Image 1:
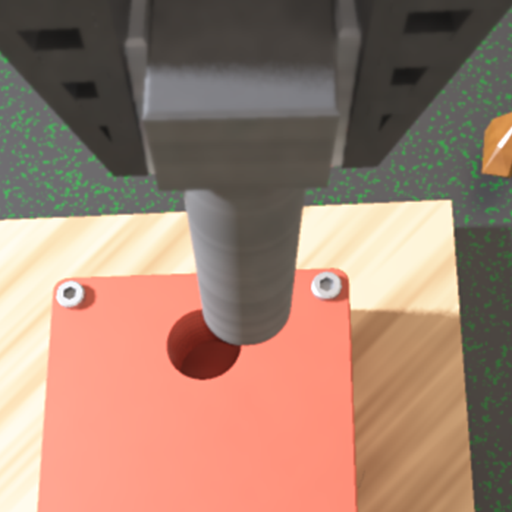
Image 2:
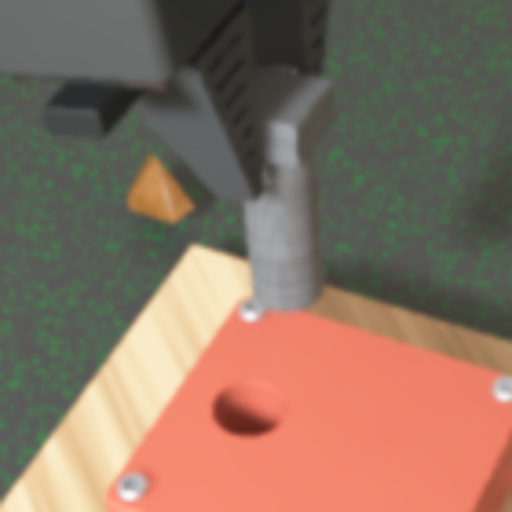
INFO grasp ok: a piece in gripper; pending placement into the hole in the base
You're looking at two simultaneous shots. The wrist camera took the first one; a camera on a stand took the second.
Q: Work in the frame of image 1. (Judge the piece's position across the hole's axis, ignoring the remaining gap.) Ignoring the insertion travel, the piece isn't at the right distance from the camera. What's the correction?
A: Move it farther from the camera.

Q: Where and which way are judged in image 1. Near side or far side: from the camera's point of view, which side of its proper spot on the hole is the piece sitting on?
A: Near side

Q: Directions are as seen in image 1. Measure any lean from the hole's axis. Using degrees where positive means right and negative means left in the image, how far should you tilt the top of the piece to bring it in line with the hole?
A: -3°

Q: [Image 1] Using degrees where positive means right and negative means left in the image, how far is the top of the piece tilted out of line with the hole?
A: 3°

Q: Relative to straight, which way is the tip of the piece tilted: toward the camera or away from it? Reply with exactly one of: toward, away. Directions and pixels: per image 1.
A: toward
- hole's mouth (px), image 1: (203,344)
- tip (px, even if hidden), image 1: (246,308)
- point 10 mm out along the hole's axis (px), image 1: (198,326)
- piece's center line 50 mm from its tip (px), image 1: (242,79)
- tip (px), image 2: (288,293)
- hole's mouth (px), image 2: (249,408)
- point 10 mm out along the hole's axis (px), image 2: (248,378)
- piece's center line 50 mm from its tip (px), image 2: (275,114)
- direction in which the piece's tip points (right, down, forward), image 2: [0.03, 0.82, 0.57]
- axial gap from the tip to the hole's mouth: 29 mm
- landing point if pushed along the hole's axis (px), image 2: (290,381)
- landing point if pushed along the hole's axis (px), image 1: (253,363)

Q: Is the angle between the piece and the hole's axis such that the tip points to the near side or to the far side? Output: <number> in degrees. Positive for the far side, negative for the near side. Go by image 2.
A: -4

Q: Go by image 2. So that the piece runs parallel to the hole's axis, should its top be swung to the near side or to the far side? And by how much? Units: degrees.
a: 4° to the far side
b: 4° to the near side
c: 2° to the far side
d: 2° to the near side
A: b
